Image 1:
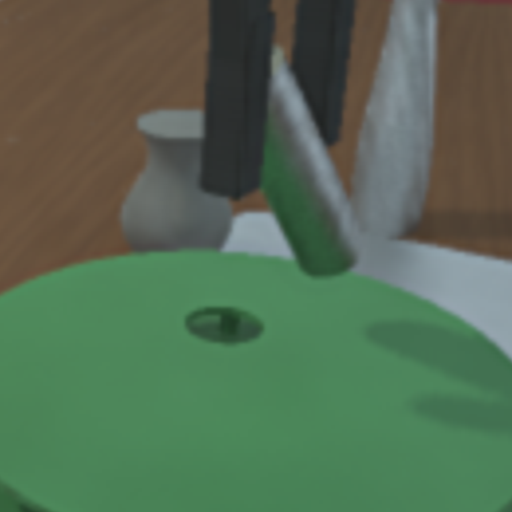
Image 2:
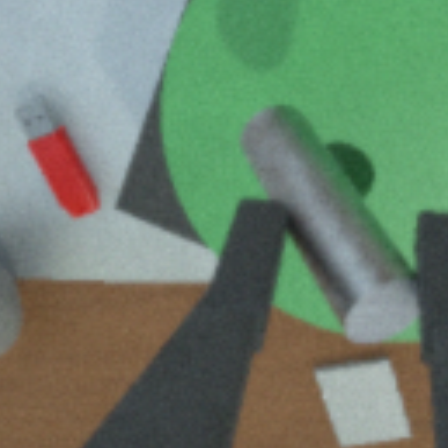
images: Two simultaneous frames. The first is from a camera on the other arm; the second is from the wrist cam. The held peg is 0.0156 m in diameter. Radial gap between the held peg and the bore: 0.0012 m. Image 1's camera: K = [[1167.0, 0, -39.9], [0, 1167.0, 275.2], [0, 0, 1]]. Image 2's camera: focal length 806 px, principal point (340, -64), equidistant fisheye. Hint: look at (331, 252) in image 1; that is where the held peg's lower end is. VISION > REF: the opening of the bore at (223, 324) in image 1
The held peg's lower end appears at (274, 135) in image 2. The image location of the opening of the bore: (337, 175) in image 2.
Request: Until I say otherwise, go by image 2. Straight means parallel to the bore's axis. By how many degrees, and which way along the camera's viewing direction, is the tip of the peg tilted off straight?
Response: 10° toward the camera
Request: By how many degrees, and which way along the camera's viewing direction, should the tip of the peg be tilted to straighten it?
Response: 10° away from the camera
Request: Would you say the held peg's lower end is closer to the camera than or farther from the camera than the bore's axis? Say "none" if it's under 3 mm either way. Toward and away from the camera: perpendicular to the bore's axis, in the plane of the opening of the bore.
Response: closer
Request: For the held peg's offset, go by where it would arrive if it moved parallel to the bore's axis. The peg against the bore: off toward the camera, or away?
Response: toward the camera
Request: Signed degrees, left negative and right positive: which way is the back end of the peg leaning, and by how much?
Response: +29°
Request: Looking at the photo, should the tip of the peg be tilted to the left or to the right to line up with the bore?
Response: To the right.
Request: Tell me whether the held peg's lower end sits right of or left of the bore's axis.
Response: left
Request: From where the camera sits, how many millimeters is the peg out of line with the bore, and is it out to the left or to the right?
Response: 16.1 mm, to the left
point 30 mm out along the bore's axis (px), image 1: (233, 205)
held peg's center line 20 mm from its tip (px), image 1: (301, 188)
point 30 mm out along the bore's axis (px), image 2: (330, 237)
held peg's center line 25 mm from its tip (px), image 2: (320, 208)
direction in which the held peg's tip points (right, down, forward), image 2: [-0.41, -0.38, 0.83]
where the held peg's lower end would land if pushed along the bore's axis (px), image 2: (284, 103)
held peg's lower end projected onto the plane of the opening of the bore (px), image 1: (322, 325)
